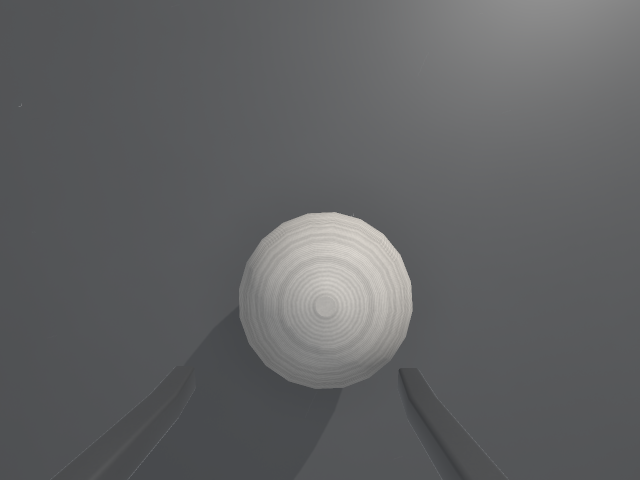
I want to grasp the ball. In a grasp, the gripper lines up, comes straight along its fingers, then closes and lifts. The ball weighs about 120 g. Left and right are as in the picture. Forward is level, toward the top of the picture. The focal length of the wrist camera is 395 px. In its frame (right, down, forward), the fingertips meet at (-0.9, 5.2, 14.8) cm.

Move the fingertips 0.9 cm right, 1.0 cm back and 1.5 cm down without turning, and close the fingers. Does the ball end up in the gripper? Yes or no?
No

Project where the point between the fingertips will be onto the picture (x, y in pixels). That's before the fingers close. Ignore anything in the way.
(321, 394)

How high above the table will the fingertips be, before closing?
3.9 cm
